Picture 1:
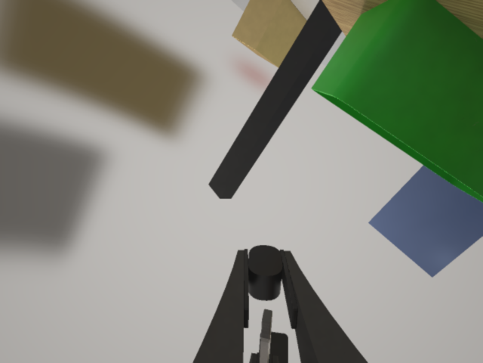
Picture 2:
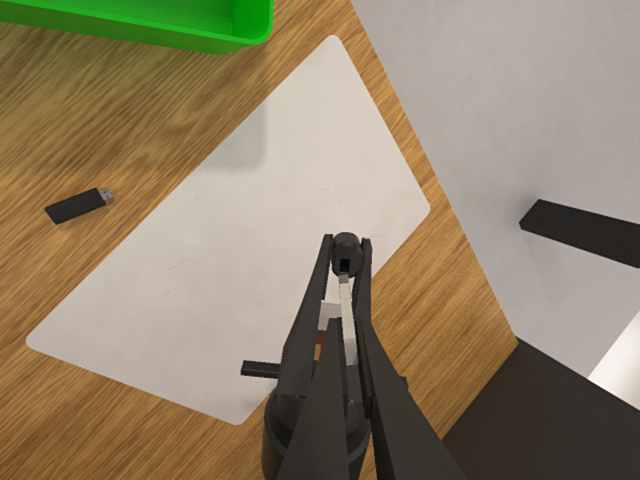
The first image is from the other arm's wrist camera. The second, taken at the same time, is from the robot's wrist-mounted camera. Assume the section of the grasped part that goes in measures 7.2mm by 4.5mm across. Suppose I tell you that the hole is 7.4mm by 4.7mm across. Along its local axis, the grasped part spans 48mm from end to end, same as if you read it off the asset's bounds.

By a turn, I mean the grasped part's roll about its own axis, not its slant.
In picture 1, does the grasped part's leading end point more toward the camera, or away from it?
Toward
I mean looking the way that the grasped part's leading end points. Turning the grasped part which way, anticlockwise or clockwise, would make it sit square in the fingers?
Clockwise
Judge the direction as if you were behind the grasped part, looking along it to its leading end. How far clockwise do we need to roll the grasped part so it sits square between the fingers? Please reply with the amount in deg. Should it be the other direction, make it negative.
7
